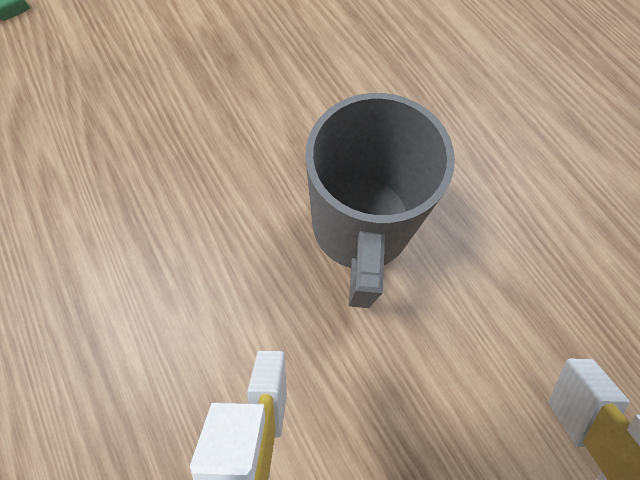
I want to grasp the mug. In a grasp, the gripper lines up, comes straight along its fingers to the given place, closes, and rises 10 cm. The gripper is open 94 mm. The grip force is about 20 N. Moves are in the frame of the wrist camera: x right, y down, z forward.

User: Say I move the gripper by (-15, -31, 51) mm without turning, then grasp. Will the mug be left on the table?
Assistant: No.

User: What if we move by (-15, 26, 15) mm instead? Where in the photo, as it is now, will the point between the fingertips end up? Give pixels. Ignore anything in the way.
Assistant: (371, 430)

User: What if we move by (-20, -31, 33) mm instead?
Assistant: (352, 279)

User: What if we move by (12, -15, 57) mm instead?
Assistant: (411, 304)

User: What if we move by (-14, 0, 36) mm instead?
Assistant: (367, 347)
